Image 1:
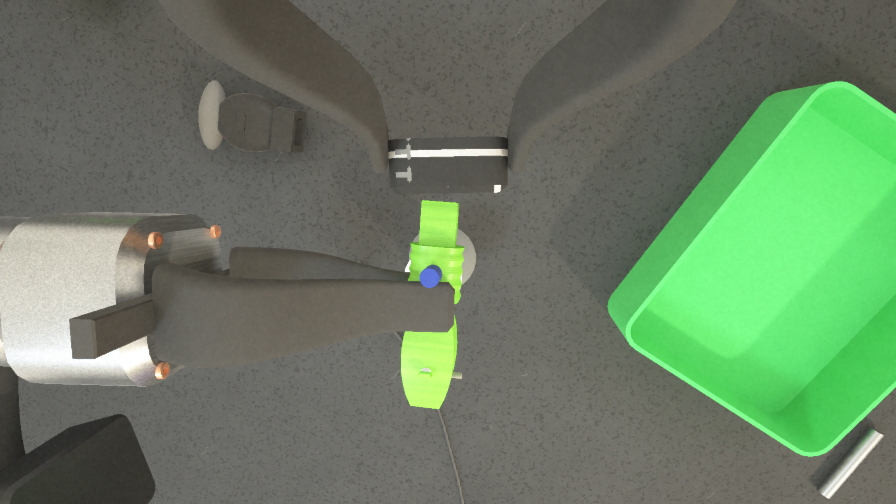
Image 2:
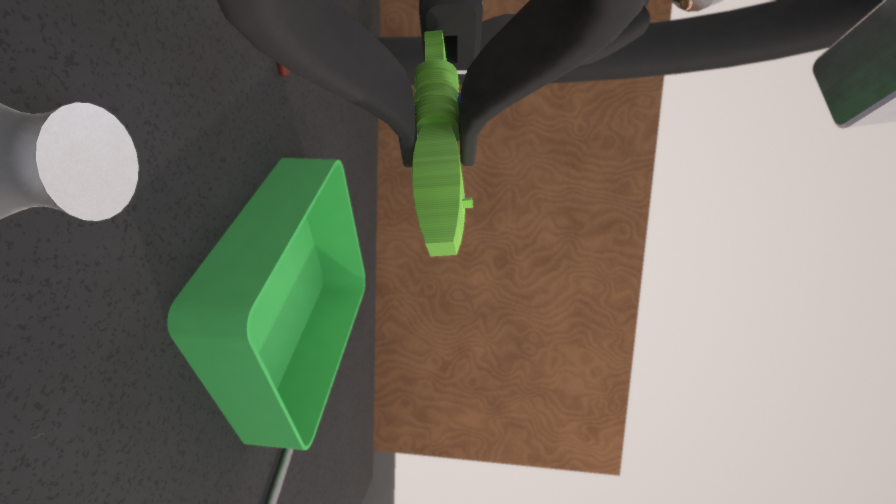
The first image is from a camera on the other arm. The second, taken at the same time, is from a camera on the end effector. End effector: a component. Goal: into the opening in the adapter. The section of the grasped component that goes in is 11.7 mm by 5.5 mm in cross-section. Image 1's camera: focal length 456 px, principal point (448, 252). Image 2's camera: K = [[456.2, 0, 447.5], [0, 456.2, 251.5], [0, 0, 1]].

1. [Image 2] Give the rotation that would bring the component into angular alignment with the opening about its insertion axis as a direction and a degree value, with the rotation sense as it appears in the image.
clockwise 4.4 deg
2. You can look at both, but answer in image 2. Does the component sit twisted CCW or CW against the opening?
It sits twisted 4.4° CCW.
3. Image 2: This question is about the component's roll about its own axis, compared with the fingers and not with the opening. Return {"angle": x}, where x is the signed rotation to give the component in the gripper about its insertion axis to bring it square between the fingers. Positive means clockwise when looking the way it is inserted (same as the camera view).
{"angle": 5.8}
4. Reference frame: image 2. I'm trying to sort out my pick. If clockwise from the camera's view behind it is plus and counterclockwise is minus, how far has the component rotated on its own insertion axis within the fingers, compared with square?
-5.8°
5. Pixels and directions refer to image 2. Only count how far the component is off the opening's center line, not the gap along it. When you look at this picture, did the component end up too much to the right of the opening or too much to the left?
left
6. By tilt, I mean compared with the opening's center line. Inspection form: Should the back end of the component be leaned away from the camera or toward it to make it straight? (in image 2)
The back end should be leaned 5.3° away from the camera.
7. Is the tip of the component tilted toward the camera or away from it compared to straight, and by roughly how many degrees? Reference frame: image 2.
Away from the camera, 5.3°
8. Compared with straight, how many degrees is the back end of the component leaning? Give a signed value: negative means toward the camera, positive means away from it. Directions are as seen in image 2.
-5.3°
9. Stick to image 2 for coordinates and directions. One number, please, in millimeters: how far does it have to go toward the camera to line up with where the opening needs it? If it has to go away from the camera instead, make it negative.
-5.9 mm
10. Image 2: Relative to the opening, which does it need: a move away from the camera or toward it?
away
